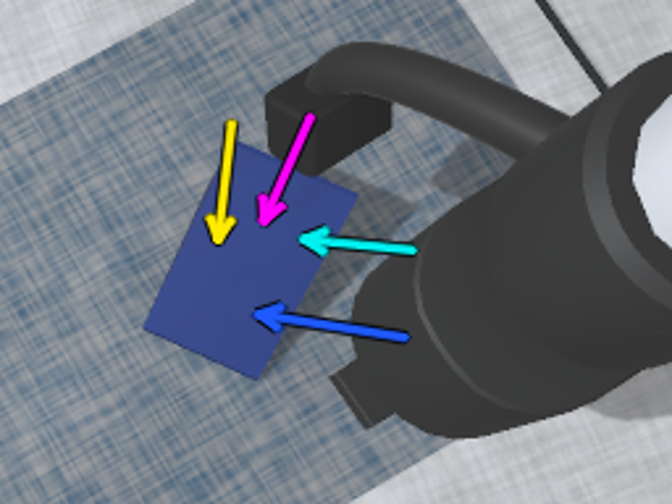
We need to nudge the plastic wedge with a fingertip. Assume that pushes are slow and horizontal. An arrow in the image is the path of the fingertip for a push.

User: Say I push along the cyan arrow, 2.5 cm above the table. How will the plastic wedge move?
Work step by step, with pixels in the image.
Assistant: The push goes from [413, 250] to [303, 239].
In the image, it goes mostly left.
The center of mass is at [251, 247]. Projected to the push's height, it's at [260, 236].
The push's line passes through the center of mass.
Pushing left, through the center of mass, slides it with almost no turn.
Answer: It slides along with almost no turn.
